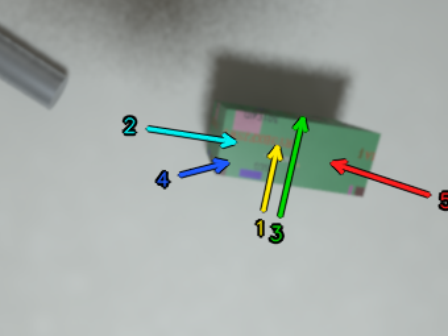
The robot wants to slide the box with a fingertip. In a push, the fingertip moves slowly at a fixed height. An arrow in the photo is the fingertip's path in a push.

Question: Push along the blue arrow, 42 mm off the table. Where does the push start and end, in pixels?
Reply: From [180, 175] to [226, 163]

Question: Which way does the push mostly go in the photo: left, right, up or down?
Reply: right

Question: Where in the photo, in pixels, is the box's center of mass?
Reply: [281, 144]

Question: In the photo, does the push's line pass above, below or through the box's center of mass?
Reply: Through it

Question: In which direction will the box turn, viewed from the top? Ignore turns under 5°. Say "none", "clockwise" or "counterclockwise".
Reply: none
